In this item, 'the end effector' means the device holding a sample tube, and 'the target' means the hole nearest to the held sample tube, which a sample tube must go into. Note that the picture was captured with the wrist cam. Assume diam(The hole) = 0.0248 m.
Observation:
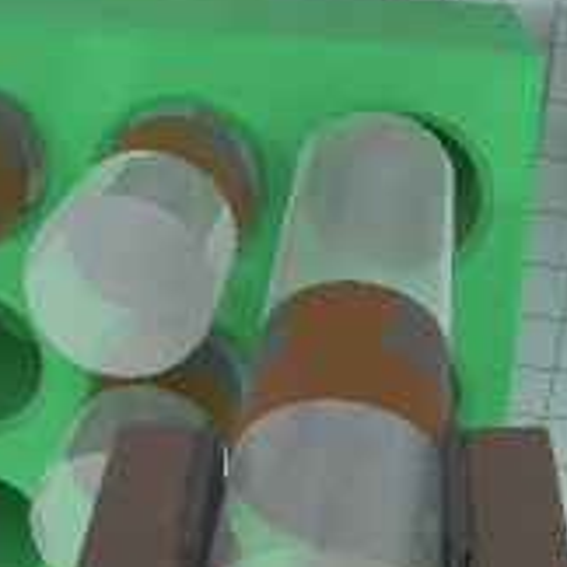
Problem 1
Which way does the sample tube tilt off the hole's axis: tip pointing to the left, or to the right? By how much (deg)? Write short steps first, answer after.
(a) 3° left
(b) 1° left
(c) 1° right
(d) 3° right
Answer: Tip at [375, 176]
50 mm back along its center line: [348, 397]
If it were straight, that would be at [370, 293]
The difference has a component of 22.7 px to the left
At about 8.58 px/mm, that's 22.7 / 8.58 = 2.6 mm
Its tail end leans asin(2.6 / 50) = 3° that way, so its tip points to the right
Answer: d
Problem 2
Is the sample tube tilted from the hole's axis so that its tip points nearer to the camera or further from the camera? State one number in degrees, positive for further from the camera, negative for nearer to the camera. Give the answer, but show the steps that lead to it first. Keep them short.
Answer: Tip at [375, 176]
50 mm back along its center line: [348, 397]
If it were straight, that would be at [370, 293]
The difference has a component of 111.2 px further from the camera
At about 7.76 px/mm, that's 111.2 / 7.76 = 14.3 mm
Its tail end leans asin(14.3 / 50) = 17° that way, so its tip points nearer to the camera
Answer: -17
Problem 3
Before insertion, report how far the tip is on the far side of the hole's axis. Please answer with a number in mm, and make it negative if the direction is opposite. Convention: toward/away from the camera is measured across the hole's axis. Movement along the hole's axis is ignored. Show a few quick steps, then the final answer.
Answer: Tip at [375, 176], hole at [402, 201]
Gap along the axis ≈ 3.2 mm
Pushed straight in, it lands at [375, 170]
Its miss has a component of 30.4 px nearer to the camera
Scale that way ≈ 6.18 px/mm
Offset = 30.4 / 6.18 = 4.9 mm
Answer: -4.9
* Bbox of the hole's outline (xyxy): [323, 123, 482, 275]
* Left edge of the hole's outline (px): [323, 200]
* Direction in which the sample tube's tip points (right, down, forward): [0.06, -0.39, 0.92]
